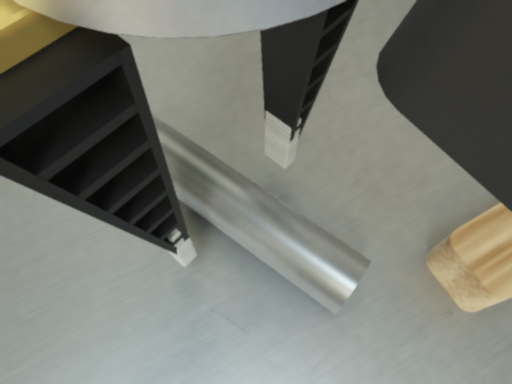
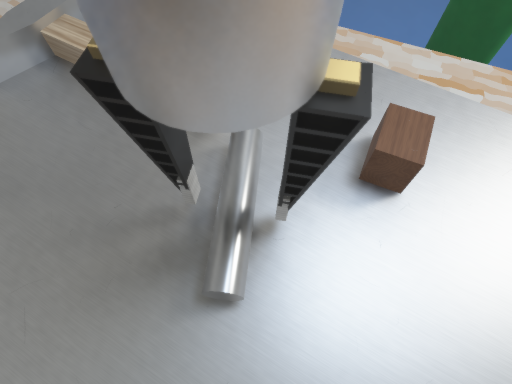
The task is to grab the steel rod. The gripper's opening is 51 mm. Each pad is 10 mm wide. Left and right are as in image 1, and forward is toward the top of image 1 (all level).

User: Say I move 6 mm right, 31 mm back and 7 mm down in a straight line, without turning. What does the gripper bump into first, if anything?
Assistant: The steel rod
